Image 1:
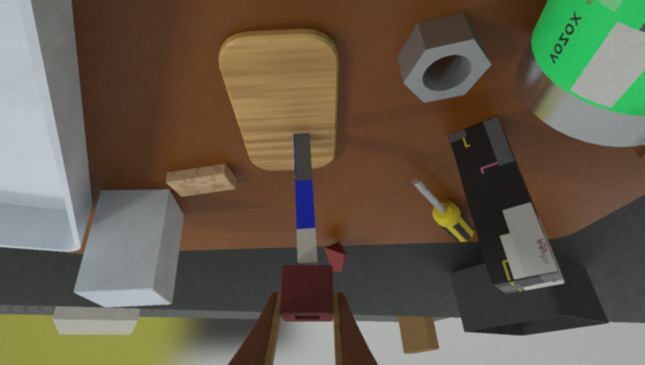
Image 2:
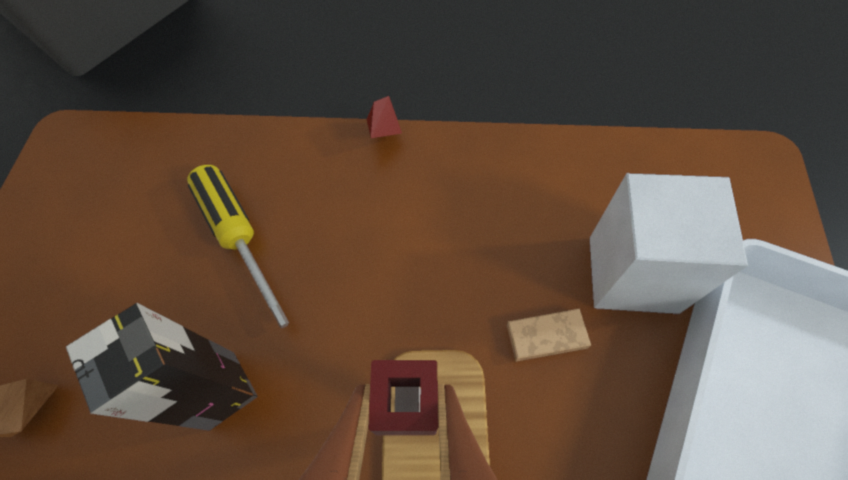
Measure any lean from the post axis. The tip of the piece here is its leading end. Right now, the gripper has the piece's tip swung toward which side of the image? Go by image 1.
Right
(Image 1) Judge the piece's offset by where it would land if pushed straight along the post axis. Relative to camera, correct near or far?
Far
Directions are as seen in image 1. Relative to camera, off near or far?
Near
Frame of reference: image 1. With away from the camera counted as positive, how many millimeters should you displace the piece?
1.2 mm
